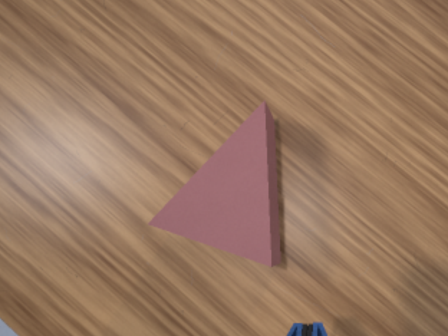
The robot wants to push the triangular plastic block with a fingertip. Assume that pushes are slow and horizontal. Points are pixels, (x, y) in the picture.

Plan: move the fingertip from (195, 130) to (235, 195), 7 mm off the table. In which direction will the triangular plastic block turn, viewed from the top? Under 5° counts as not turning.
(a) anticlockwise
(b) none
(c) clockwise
b
